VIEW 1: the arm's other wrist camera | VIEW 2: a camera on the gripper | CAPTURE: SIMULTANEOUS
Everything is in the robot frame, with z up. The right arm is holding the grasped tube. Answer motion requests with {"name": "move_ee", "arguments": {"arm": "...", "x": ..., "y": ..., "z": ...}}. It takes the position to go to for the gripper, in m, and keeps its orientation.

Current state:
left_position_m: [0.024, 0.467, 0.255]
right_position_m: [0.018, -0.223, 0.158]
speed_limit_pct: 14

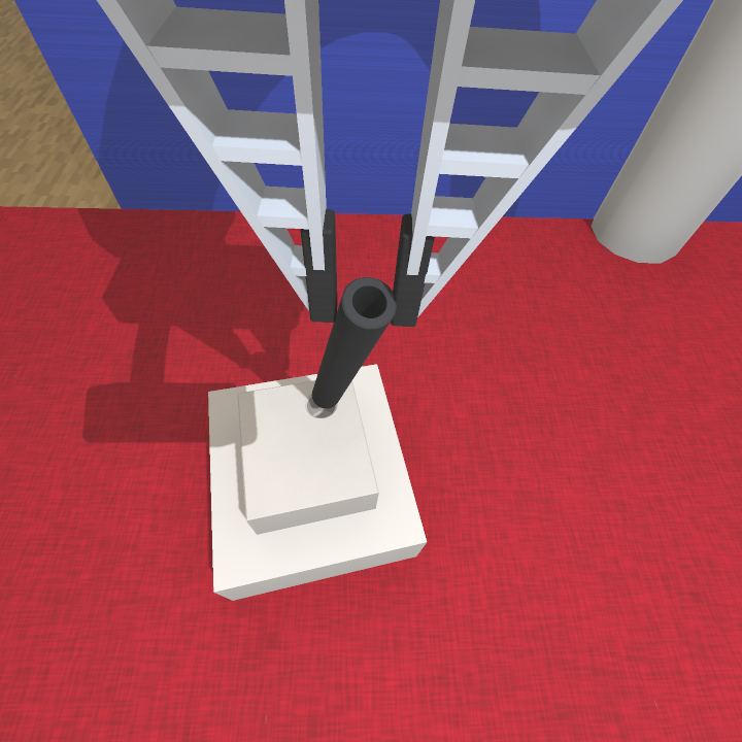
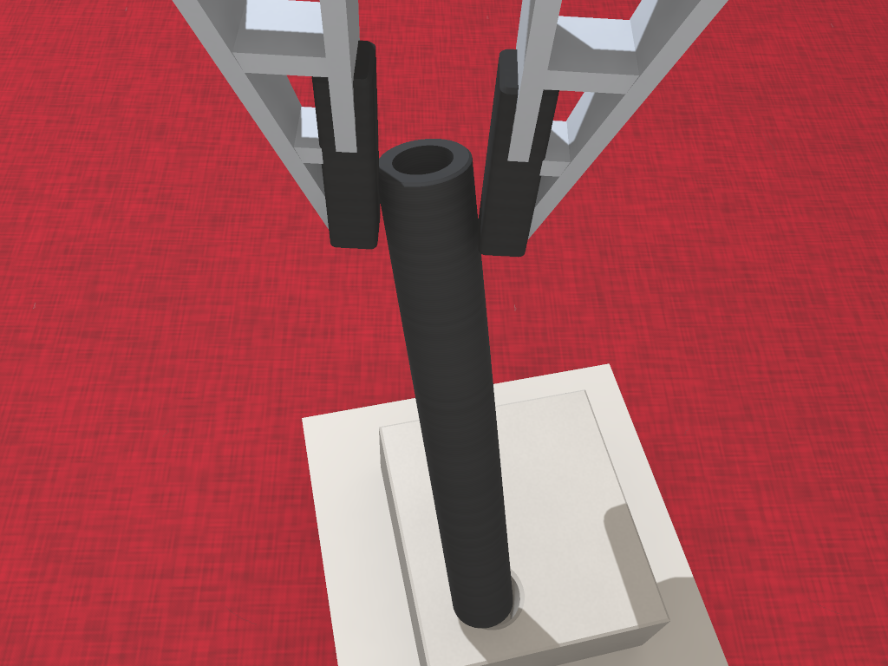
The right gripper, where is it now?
[0.018, -0.223, 0.158]
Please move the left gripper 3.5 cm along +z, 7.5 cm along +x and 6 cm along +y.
{"name": "move_ee", "arguments": {"arm": "left", "x": 0.099, "y": 0.527, "z": 0.290}}
